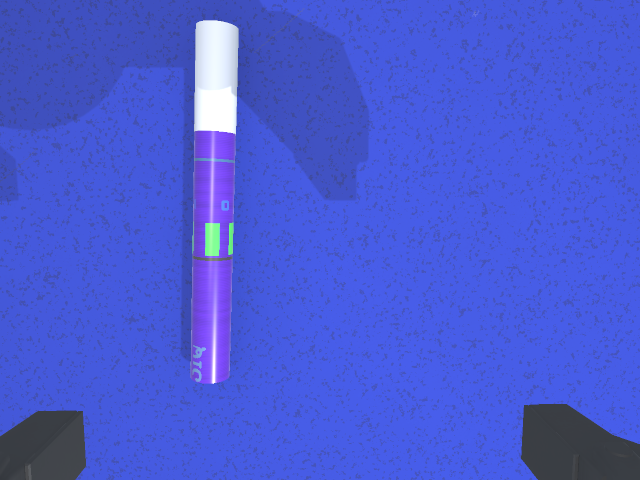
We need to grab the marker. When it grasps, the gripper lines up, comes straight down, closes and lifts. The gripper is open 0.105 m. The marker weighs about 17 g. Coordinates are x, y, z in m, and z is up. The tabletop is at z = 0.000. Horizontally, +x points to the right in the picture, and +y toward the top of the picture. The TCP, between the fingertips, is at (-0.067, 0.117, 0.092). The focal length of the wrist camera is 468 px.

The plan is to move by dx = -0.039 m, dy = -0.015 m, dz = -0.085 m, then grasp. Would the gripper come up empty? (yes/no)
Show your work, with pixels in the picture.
Open fingertips: (87, 365) and (337, 362)
Their height above the table: 0.006 m
Way in: clear.
The fingers overlap it by 0.010 m from their tips.
Width at the pads: 0.015 m
Once gripped, the pads press on it head-on.
Weight: about 17 g
Center of mass: (213, 208), 0.067 m horizontally from the middle of where it's gripped
The pads can hold that.
Answer: no

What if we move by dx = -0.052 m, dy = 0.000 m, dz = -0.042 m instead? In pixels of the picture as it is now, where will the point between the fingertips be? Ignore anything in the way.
(148, 369)

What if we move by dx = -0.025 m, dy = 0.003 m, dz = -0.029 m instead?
(223, 375)

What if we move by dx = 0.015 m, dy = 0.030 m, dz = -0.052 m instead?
(349, 273)

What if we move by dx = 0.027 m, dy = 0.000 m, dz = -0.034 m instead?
(391, 376)

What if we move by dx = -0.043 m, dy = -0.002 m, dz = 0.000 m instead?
(124, 446)

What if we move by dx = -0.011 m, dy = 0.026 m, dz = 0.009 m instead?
(255, 342)
